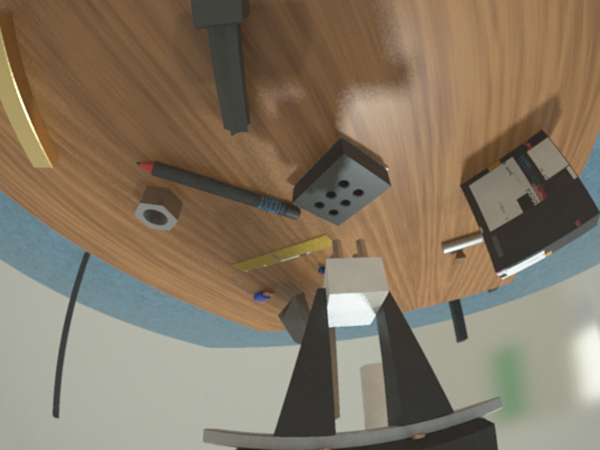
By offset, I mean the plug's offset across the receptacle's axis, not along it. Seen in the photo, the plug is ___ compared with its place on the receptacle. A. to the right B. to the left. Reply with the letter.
A
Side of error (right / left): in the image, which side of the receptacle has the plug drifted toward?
Right
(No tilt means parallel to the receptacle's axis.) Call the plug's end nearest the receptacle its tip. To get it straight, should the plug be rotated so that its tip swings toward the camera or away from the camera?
Toward the camera
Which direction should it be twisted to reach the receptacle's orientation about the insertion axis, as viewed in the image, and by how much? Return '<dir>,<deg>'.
clockwise,35
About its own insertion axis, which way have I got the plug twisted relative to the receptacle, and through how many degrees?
Counterclockwise, through 35 degrees.
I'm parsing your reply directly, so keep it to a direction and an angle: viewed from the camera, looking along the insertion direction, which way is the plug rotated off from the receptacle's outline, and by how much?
counterclockwise 35°
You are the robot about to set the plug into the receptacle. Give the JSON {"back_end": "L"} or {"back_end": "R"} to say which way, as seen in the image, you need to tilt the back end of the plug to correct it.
{"back_end": "L"}
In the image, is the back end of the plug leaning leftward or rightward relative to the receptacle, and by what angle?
Rightward, 4°
